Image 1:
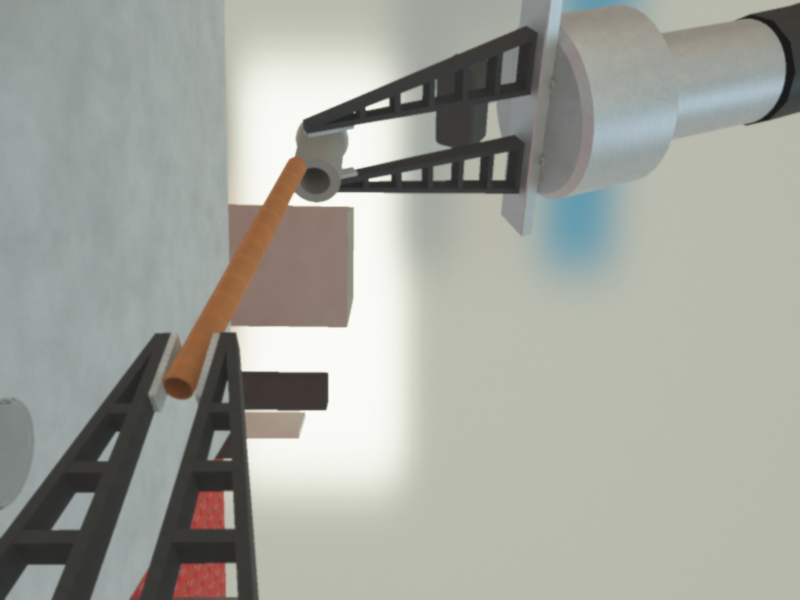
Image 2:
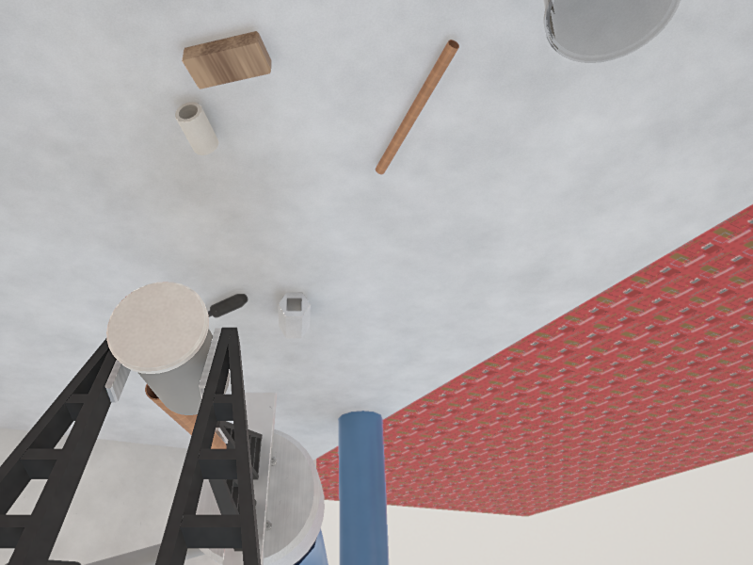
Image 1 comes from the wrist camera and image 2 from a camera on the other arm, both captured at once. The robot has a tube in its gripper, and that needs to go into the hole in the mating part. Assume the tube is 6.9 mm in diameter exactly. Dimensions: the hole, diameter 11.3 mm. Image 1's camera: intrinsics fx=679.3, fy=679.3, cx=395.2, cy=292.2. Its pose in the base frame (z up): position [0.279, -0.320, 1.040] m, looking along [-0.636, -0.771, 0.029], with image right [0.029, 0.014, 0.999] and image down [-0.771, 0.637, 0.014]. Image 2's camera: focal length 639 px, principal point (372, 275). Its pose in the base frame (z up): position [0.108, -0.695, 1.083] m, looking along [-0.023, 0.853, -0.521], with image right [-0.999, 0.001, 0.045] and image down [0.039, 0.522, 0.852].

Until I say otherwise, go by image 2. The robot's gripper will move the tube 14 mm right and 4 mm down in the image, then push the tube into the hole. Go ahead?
No. Tilt the tube's tail end 3 deg right and 7 deg down in the image, pivoting on its tip. Then make that move, and slide it straight in.
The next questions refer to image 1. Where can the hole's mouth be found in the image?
(314, 181)
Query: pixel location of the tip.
(296, 166)
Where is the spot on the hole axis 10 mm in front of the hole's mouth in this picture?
(312, 195)
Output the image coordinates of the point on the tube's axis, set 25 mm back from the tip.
(277, 201)
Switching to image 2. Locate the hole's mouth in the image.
(193, 380)
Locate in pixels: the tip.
(157, 388)
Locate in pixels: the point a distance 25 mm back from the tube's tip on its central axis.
(176, 407)
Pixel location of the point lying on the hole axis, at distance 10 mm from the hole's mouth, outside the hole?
(202, 394)
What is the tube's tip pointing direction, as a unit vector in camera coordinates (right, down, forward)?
[0.06, -0.41, -0.91]
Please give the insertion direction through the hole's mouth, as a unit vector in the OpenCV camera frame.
[0.00, -0.51, -0.86]
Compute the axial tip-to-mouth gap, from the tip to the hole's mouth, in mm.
15
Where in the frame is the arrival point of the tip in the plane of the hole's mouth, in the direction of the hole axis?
(141, 368)
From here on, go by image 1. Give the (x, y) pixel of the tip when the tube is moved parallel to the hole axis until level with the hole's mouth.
(301, 145)
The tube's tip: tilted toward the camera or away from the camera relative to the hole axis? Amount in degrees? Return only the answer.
1 deg away
